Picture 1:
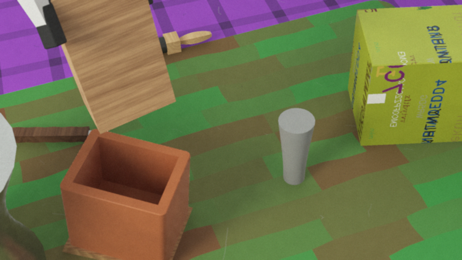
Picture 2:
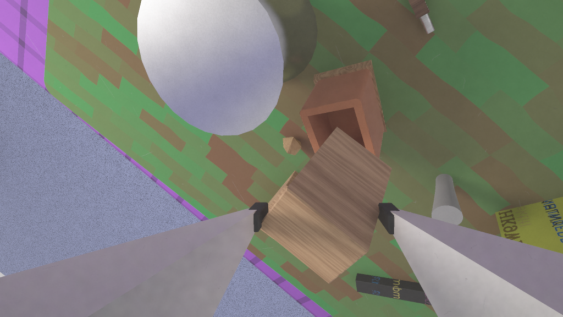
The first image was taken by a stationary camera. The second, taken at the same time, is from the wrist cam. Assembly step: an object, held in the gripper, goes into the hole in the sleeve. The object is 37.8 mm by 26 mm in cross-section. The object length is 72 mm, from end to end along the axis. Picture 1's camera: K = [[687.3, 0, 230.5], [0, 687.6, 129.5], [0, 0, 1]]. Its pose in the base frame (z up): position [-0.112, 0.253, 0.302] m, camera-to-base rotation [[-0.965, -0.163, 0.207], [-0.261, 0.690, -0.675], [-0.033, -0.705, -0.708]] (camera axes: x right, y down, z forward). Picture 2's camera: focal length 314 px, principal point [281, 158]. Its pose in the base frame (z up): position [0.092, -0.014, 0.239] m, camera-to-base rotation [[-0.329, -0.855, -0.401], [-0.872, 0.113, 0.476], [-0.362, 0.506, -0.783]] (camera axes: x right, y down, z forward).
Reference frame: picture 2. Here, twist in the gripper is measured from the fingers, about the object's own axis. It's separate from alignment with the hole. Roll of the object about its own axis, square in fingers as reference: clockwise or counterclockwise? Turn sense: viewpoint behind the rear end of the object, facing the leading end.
Clockwise
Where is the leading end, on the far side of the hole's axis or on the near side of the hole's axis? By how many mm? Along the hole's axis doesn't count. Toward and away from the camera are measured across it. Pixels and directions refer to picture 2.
9.2 mm to the near side
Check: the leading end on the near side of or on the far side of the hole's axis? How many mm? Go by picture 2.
9.2 mm to the near side
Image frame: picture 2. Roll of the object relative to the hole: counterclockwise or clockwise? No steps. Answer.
Counterclockwise
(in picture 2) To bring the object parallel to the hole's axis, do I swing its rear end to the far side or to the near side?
Far side
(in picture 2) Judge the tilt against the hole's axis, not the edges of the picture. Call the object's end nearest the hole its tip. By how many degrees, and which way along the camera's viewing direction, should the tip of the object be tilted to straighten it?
11° toward the camera
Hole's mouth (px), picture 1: [126, 169]
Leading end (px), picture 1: [129, 102]
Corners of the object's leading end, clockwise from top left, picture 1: [85, 103], [155, 74], [174, 102], [101, 133]
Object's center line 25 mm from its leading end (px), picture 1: [115, 61]
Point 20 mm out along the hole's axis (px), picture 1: [125, 142]
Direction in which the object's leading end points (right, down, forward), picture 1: [0.15, 0.71, 0.69]
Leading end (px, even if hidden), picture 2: [350, 162]
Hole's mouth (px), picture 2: [339, 139]
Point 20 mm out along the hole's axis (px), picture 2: [333, 156]
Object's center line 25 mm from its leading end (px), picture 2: [339, 182]
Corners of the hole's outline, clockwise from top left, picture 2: [307, 116], [353, 107], [369, 162], [326, 166]
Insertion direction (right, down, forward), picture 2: [0.32, -0.59, 0.74]
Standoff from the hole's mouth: 32.0 mm
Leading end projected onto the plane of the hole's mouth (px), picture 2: [358, 133]
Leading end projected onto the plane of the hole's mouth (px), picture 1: [132, 147]
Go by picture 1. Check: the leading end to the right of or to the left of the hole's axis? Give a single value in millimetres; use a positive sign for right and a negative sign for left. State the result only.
+3.1
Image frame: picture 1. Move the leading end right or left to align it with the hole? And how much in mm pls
3.1 mm left
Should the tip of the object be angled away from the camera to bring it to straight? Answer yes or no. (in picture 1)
yes
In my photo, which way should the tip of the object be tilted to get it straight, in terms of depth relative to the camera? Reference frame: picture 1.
Away from the camera
